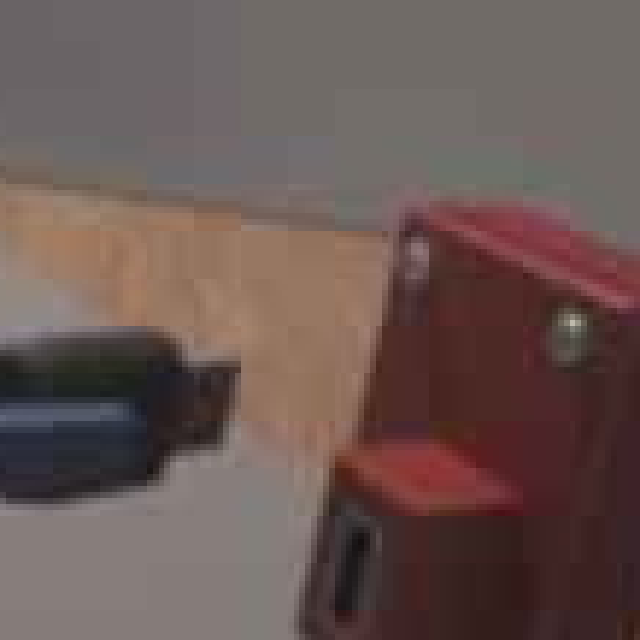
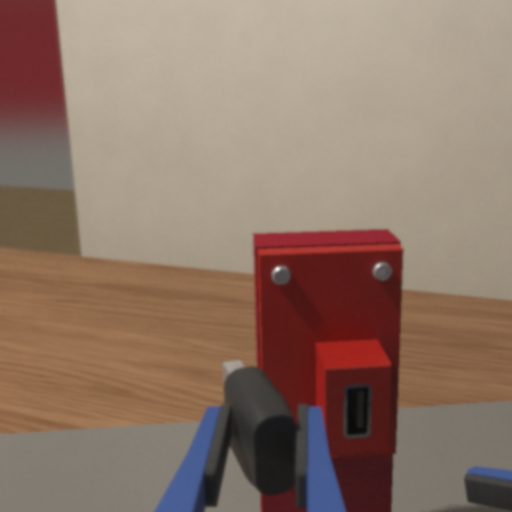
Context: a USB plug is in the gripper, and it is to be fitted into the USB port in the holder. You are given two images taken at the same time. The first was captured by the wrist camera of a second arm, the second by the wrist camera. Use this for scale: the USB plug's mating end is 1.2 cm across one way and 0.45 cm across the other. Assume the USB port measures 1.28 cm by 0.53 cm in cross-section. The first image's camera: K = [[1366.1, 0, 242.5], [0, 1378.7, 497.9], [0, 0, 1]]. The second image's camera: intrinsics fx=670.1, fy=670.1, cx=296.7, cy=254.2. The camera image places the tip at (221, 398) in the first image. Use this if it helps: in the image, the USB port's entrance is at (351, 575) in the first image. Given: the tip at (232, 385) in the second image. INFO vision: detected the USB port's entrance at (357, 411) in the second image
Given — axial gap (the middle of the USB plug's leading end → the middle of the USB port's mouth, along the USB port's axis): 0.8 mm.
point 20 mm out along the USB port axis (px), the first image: (200, 598)
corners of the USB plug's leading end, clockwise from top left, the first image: (218, 346), (243, 358), (224, 449), (199, 436)
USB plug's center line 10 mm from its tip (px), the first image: (163, 406)
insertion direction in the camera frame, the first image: [0.83, -0.08, 0.55]
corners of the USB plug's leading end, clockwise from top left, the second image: (221, 362), (240, 359), (242, 407), (224, 410)
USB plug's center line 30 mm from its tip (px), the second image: (270, 447)
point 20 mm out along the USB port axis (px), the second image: (375, 457)
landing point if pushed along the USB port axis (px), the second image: (232, 383)
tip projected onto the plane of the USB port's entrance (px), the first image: (226, 398)
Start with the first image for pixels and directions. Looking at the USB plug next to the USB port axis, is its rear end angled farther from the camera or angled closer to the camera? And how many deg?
closer, 12.9 deg
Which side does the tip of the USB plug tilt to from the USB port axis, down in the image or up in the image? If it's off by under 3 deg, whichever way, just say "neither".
up
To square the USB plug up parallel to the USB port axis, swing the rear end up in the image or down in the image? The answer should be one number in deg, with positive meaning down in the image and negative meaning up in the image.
-4.2
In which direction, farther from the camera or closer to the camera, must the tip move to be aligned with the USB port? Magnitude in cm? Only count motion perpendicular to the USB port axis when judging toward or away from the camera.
closer, 2.18 cm
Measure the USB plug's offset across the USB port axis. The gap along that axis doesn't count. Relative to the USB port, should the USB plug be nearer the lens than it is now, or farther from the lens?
Nearer
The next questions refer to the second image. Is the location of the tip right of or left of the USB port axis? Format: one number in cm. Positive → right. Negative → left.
-2.74
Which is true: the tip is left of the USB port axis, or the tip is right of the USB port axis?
left
